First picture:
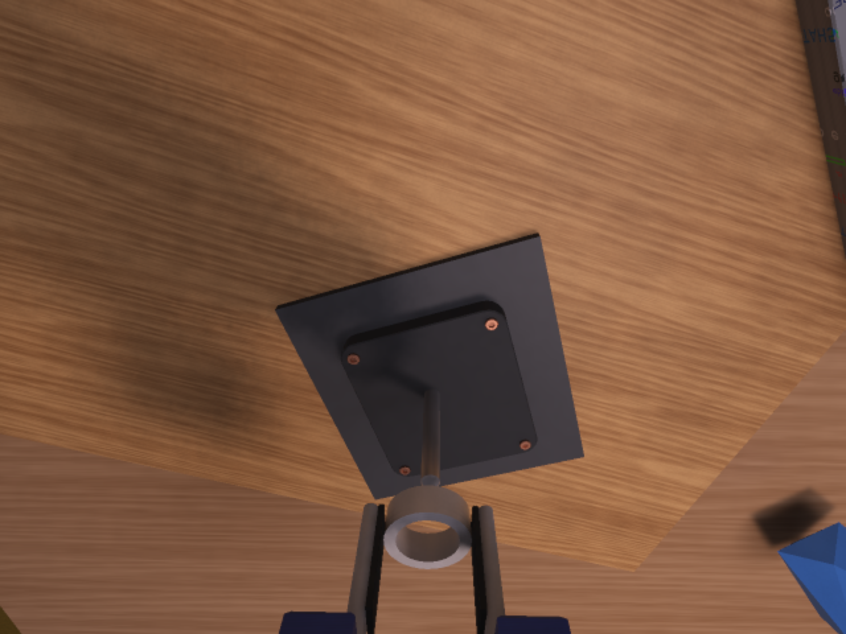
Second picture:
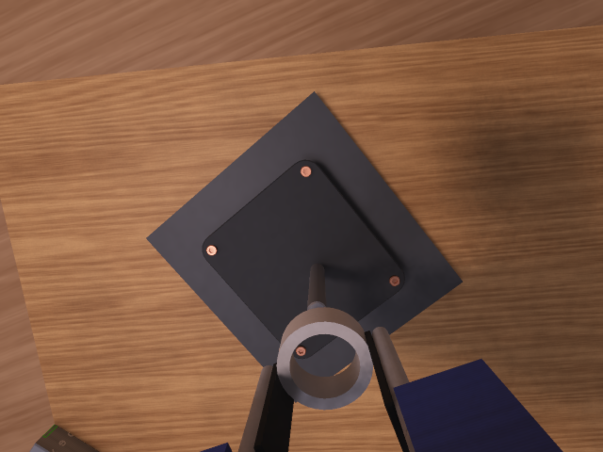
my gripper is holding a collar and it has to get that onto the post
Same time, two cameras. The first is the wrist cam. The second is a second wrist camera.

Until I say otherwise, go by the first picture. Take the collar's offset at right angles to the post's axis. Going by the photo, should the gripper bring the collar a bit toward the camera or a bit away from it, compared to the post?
A bit away from the camera, 4.3 mm.
